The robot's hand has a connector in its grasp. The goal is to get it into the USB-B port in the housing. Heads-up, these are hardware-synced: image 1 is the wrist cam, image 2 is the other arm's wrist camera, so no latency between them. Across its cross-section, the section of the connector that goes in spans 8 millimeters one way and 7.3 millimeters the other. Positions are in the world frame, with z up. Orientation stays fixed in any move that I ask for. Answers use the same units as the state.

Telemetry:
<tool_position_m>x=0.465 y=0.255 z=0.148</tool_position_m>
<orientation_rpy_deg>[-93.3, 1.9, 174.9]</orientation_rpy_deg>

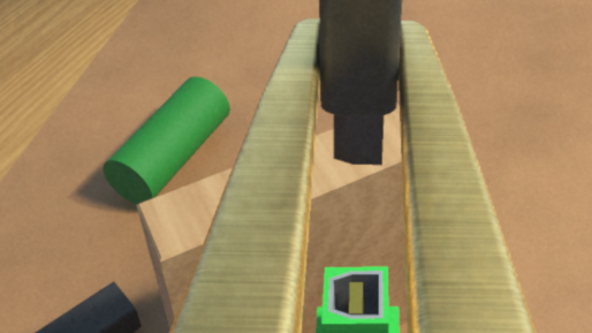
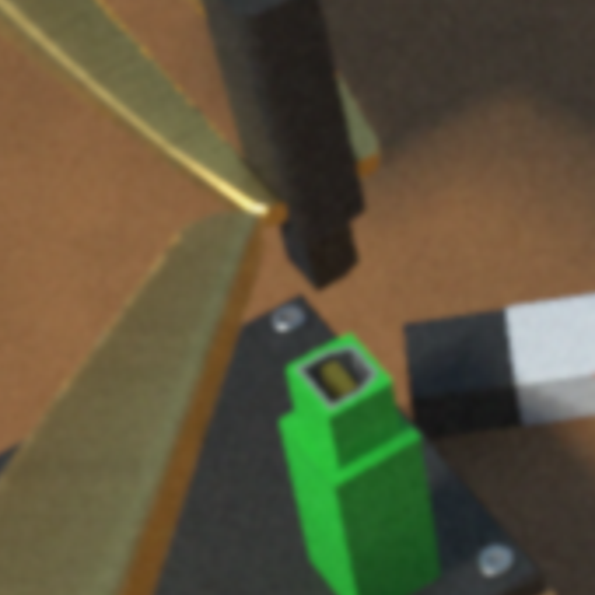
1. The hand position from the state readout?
x=0.465 y=0.255 z=0.148
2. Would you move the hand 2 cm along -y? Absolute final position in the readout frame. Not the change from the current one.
x=0.465 y=0.235 z=0.148
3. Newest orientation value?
[-93.3, 1.9, 174.9]
